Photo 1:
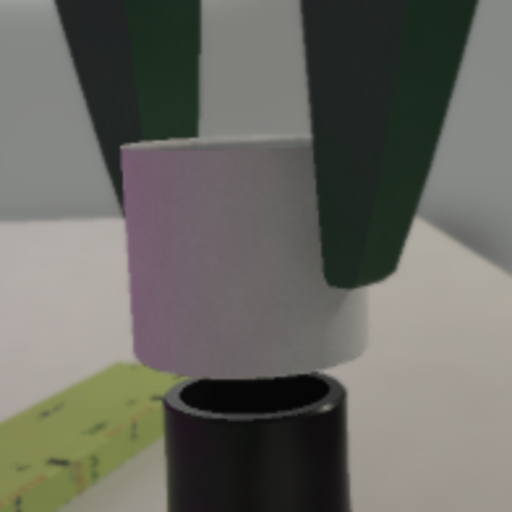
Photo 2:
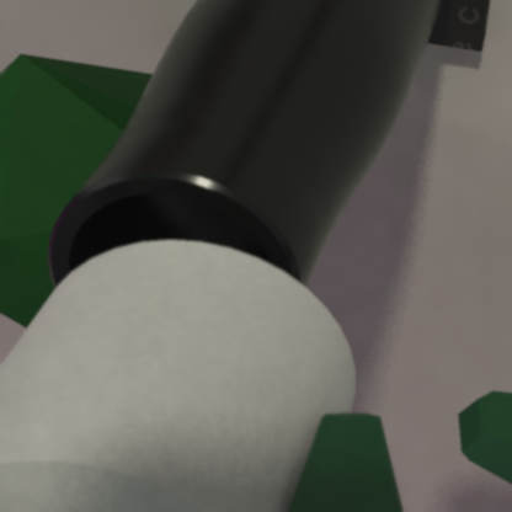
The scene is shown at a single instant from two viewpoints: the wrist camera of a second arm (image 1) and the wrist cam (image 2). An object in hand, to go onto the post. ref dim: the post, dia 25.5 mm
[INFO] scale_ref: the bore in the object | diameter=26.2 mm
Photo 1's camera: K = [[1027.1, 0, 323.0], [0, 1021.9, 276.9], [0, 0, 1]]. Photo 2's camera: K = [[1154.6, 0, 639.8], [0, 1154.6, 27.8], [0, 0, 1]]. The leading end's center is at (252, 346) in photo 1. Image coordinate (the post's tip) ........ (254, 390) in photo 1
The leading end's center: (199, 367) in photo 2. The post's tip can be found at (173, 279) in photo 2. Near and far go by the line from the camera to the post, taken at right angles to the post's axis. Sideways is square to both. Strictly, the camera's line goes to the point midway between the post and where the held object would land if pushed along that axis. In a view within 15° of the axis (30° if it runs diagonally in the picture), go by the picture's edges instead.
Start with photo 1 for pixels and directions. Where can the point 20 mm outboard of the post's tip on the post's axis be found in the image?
(249, 248)
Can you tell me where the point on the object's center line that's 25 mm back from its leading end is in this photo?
(244, 155)
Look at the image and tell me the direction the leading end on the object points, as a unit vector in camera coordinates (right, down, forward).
[0.03, 0.98, 0.19]
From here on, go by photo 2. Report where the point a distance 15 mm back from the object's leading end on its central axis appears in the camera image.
(139, 488)
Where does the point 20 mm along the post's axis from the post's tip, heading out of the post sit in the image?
(91, 423)
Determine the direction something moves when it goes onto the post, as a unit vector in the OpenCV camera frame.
[-0.01, -0.43, 0.90]
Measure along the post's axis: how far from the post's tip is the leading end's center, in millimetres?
8.0 mm
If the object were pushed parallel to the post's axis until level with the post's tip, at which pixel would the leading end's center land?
(225, 314)
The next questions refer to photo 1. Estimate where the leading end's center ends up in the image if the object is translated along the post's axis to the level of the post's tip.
(254, 404)
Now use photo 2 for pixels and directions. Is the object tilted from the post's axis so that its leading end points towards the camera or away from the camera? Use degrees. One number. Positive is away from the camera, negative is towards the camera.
0
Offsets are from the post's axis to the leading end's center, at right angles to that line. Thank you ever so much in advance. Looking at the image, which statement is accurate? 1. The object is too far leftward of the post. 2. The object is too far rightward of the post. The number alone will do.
2
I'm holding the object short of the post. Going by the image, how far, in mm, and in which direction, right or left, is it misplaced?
6.2 mm, right
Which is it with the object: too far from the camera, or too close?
Too far from the camera, 1.6 mm.
